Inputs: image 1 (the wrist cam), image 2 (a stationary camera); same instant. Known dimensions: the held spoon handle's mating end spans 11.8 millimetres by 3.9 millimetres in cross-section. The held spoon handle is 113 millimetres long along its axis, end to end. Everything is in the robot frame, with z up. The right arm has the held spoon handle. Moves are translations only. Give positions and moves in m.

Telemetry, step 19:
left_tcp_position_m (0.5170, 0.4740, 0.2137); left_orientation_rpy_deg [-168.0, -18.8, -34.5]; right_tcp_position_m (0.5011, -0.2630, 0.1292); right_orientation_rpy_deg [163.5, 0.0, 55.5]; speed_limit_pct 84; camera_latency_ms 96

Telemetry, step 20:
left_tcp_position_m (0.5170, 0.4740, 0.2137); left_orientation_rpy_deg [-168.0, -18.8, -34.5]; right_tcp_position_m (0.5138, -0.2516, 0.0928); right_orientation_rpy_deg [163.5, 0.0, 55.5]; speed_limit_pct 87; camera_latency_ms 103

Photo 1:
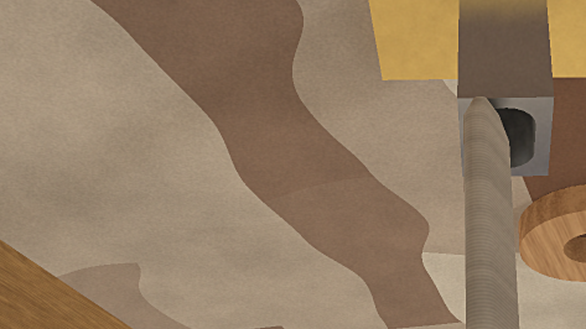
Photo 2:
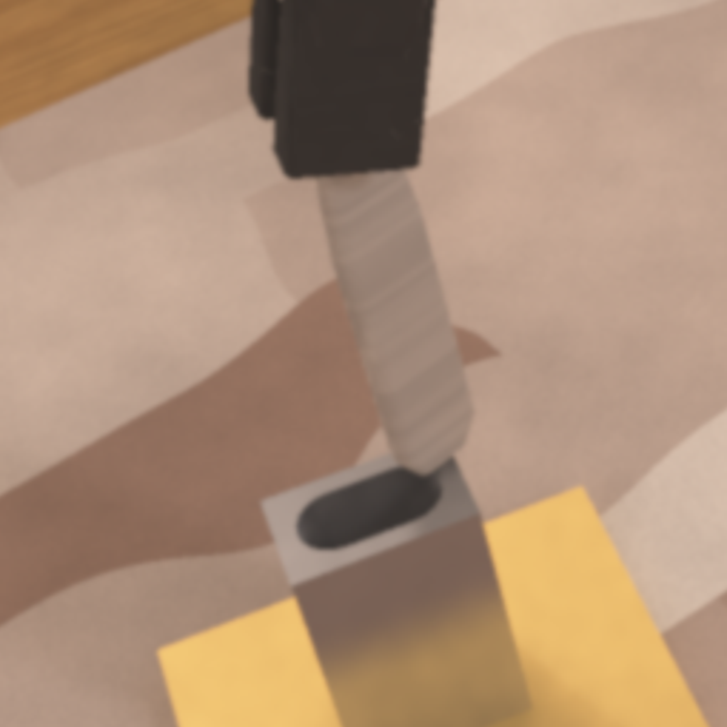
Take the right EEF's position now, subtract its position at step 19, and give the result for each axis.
(0.0127, 0.0114, -0.0364)

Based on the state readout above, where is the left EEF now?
(0.5170, 0.4740, 0.2137)

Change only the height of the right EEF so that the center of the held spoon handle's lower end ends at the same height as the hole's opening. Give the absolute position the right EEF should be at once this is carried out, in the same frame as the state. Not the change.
(0.5138, -0.2516, 0.0919)
